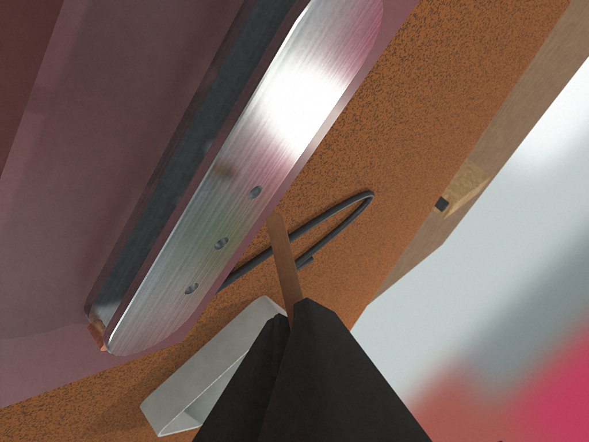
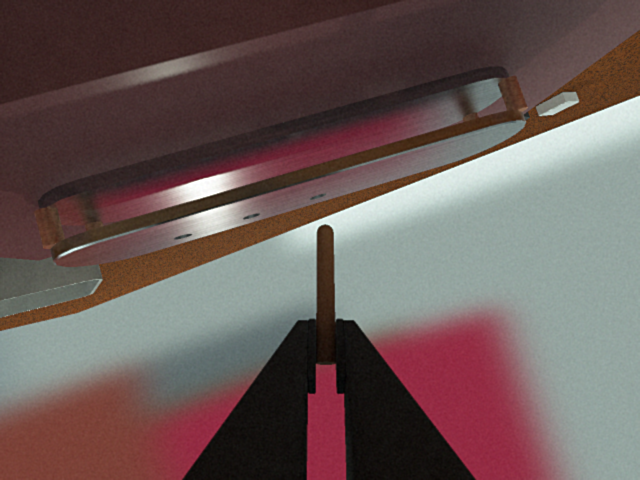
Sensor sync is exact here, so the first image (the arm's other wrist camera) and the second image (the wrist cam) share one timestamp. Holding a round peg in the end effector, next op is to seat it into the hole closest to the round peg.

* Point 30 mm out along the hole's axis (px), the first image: (320, 260)
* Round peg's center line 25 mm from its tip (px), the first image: (291, 289)
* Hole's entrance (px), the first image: (255, 192)
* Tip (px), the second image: (325, 225)
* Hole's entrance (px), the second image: (317, 196)
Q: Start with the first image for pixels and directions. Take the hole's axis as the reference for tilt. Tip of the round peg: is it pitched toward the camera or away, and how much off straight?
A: Away, 12°
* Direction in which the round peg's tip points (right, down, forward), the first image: [-0.22, -0.83, 0.52]
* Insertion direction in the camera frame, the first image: [-0.65, -0.66, 0.38]
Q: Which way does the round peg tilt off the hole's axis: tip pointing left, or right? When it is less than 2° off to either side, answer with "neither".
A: Right
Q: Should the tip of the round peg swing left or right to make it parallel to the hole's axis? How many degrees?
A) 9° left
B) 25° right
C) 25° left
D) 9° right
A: C
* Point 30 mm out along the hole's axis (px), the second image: (347, 288)
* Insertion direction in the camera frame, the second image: [-0.30, -0.95, 0.08]
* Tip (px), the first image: (273, 213)
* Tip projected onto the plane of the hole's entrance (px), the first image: (254, 193)
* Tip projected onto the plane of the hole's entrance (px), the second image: (316, 197)
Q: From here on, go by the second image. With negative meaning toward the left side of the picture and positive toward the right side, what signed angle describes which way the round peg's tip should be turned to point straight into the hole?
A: -15°
